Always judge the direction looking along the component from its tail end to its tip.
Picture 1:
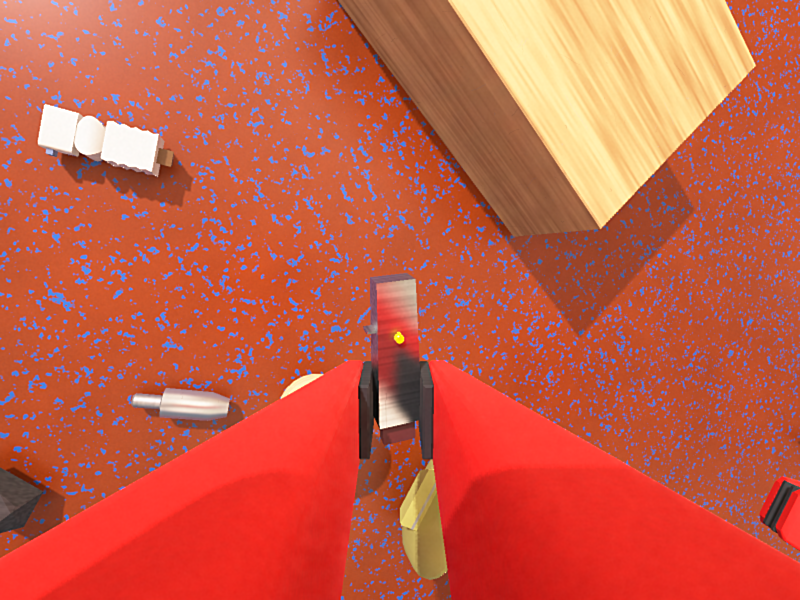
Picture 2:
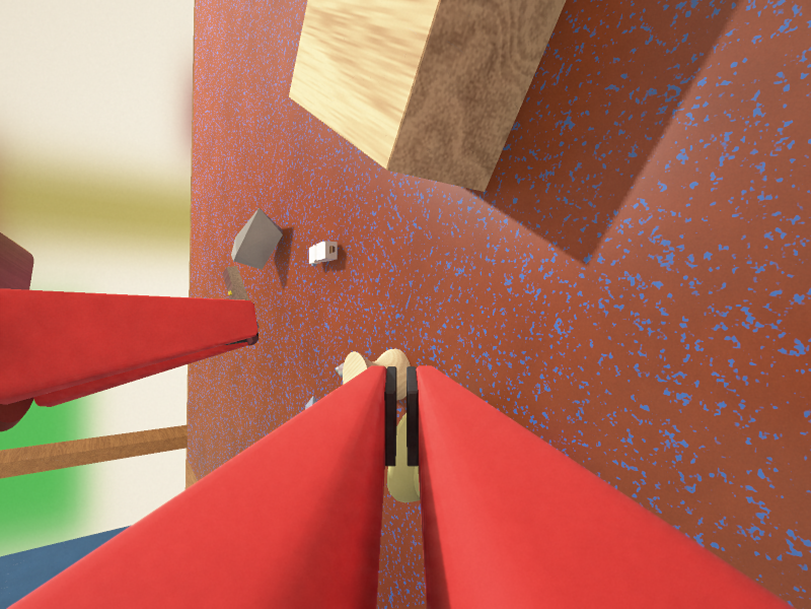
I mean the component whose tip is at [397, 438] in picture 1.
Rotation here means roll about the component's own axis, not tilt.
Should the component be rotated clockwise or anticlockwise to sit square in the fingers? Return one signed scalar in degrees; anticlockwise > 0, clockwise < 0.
-18.5
